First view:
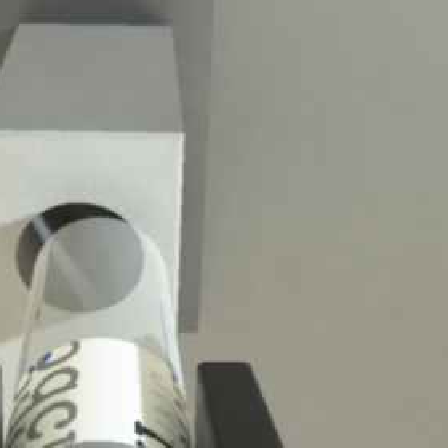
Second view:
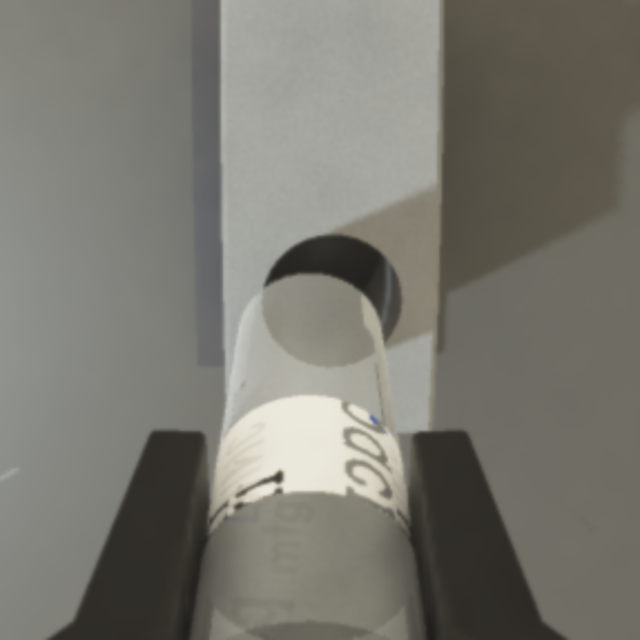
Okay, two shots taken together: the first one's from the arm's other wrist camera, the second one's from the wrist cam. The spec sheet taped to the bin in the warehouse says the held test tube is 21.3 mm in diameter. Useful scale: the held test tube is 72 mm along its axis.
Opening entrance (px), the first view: (79, 258)
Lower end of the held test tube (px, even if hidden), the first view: (99, 276)
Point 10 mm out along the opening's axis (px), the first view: (75, 294)
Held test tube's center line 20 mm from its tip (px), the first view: (99, 344)
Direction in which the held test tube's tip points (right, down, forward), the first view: [0.00, -0.22, 0.97]
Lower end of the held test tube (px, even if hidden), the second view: (309, 336)
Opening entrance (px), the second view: (332, 302)
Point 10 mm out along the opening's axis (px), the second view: (336, 322)
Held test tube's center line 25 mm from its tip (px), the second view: (309, 424)
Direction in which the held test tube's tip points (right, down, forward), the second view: [0.00, -0.22, 0.97]
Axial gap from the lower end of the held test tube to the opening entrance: 8.7 mm
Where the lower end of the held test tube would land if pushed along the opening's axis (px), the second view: (308, 317)
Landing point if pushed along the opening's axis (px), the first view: (101, 246)

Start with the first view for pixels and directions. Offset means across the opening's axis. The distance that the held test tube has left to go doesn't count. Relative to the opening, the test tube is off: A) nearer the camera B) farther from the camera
A

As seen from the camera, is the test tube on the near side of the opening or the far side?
near

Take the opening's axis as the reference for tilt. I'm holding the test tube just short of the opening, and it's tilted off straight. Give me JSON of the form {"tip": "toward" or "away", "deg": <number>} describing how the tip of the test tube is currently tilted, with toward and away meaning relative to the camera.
{"tip": "away", "deg": 7}

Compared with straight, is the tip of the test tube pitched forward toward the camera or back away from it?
The tip is pitched back away from the camera.

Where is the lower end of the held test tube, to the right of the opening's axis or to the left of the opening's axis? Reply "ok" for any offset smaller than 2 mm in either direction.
Right

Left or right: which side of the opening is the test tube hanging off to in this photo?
right

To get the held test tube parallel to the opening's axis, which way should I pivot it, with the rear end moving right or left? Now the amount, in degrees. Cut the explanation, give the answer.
2° left

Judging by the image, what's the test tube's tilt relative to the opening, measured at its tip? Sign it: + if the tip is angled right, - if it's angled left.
-2°

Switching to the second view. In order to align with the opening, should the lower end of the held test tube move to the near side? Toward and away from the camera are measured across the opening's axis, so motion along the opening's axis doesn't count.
Yes
